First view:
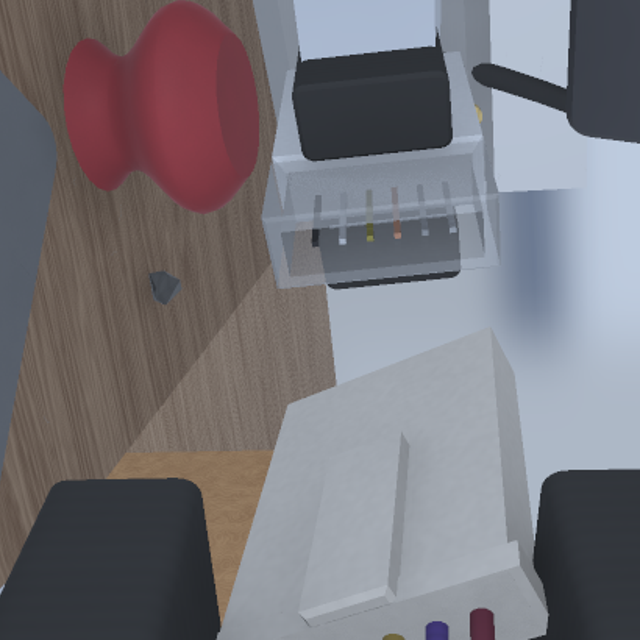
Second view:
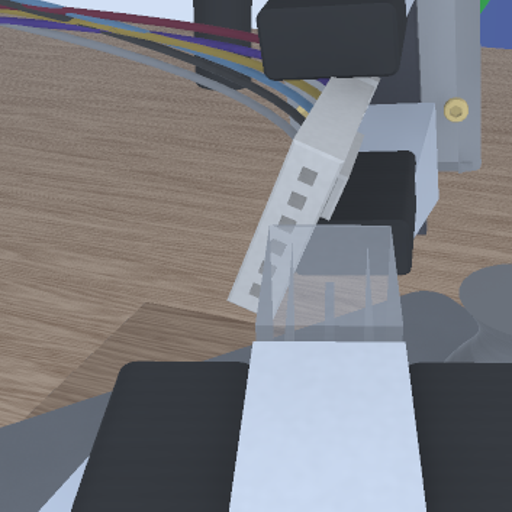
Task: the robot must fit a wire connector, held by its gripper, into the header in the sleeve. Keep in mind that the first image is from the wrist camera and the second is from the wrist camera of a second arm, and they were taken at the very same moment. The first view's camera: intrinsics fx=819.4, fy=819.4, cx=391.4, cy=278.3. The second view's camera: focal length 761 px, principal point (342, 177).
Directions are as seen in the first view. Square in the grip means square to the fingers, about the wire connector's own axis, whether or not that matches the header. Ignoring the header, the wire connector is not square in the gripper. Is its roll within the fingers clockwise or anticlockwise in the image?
Anticlockwise
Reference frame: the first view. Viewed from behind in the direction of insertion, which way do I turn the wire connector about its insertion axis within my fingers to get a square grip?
Clockwise
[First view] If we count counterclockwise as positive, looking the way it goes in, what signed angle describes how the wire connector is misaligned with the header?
21°
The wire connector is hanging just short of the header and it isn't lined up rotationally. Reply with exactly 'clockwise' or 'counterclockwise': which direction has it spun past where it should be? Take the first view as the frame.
counterclockwise
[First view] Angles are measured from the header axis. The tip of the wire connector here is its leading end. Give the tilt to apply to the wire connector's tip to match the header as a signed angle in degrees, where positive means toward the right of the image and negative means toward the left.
-5°
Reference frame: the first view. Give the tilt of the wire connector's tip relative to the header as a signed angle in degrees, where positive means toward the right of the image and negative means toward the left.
+5°
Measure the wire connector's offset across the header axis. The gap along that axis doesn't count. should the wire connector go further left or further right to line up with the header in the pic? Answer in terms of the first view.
further left
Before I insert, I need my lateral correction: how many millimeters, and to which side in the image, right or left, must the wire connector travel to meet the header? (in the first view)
0.7 mm, left
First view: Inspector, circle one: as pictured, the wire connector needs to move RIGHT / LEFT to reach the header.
Left
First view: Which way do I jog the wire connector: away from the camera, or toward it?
toward
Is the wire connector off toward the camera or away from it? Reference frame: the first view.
away
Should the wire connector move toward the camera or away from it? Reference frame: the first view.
toward
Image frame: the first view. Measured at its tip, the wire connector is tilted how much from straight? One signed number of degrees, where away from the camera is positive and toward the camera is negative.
+9°
